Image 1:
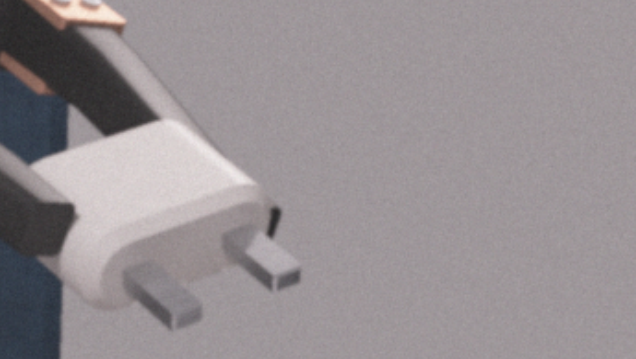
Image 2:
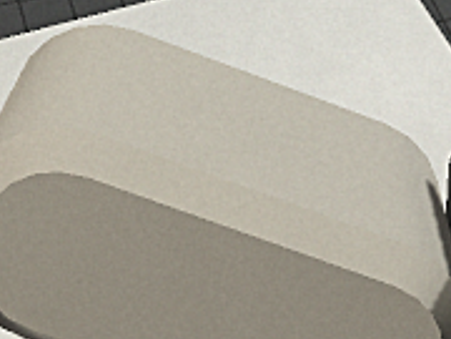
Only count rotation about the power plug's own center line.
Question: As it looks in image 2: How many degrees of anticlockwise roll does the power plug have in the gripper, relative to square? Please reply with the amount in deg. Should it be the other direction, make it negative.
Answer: -21.1
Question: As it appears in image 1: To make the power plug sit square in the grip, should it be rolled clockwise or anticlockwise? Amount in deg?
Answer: Clockwise, 21.1 degrees
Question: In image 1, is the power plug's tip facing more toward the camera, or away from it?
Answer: Toward
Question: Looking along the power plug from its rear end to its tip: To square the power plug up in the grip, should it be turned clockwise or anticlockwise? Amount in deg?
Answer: Anticlockwise, 21.1 degrees
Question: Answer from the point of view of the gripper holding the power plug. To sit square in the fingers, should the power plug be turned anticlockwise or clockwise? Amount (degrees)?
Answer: Anticlockwise, 21.1 degrees
